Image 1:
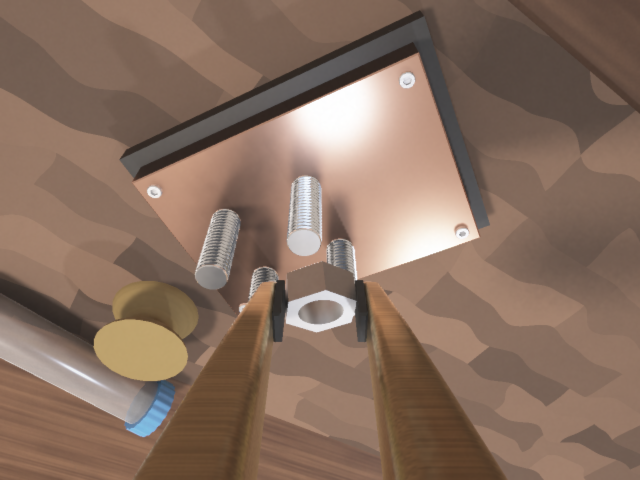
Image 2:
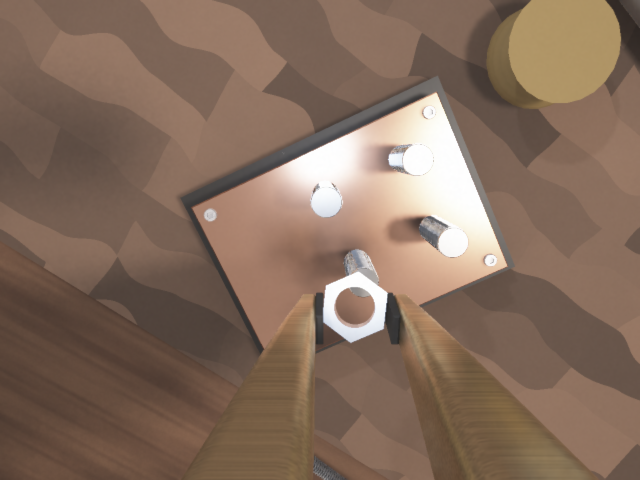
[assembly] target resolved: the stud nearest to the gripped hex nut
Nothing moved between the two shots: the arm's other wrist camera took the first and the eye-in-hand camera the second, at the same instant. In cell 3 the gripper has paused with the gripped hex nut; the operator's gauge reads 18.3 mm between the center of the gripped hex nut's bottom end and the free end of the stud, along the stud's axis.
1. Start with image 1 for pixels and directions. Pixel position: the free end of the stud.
[304, 243]
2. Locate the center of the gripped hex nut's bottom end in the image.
[318, 283]
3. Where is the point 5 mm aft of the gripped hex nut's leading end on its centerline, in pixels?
[319, 300]
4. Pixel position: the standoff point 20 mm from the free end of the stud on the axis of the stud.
[302, 292]
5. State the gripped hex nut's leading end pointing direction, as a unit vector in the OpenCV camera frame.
[-0.09, -0.76, 0.64]
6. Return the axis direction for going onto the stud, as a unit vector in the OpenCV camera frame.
[0.00, -0.60, 0.80]
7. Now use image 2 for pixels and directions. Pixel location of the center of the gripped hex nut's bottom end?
[355, 304]
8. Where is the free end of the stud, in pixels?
[363, 282]
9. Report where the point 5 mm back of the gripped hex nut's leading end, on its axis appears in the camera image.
[354, 306]
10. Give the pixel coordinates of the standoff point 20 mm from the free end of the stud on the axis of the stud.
[369, 301]
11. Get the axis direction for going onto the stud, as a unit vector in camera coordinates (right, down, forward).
[0.00, -0.17, 0.98]
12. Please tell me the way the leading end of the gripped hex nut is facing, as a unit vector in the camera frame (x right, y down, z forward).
[0.09, 0.06, 0.99]
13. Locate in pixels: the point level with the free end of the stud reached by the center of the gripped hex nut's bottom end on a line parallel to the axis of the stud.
[351, 287]
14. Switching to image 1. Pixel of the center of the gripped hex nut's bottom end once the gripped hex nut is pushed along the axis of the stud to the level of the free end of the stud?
[318, 239]
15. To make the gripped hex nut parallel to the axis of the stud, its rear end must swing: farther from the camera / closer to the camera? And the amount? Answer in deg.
13.2° closer
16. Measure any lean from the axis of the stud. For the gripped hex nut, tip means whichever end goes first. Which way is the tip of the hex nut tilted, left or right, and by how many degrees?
Left, 5.1 degrees
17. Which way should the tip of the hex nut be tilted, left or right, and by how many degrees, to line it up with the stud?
Right, 5.1 degrees
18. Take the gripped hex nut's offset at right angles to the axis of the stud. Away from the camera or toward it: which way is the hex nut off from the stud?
toward
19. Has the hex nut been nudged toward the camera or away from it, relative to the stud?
Toward it
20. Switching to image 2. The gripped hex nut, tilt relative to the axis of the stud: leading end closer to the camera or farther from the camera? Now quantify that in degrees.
14.1° farther
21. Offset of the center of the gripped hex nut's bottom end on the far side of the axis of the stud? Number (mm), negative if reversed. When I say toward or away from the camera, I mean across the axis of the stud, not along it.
0
